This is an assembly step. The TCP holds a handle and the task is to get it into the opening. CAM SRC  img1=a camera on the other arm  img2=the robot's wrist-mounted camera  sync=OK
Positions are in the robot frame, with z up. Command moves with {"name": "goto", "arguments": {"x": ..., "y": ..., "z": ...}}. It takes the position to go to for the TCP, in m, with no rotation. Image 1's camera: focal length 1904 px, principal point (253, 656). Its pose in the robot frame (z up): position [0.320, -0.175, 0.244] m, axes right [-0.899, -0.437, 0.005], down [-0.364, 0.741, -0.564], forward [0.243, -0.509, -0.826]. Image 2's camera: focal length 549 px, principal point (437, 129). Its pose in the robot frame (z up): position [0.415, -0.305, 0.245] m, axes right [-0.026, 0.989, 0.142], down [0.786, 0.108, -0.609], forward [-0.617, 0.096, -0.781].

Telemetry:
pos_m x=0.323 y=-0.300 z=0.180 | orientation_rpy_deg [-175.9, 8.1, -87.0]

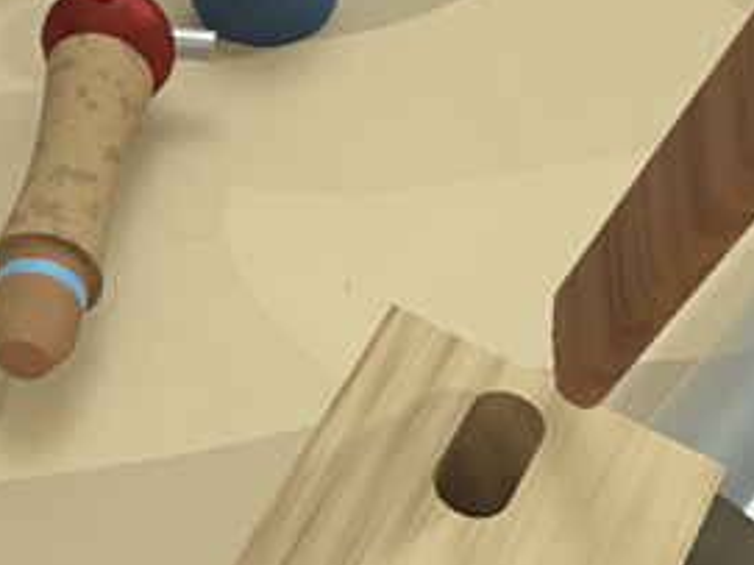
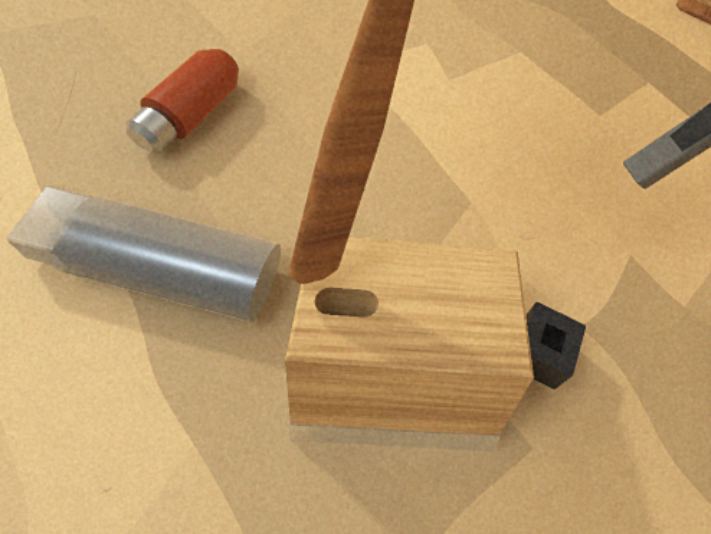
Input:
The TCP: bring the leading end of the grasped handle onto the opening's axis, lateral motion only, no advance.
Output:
{"name": "goto", "arguments": {"x": 0.326, "y": -0.289, "z": 0.181}}
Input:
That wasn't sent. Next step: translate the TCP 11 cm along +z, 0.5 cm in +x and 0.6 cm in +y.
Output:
{"name": "goto", "arguments": {"x": 0.328, "y": -0.294, "z": 0.290}}
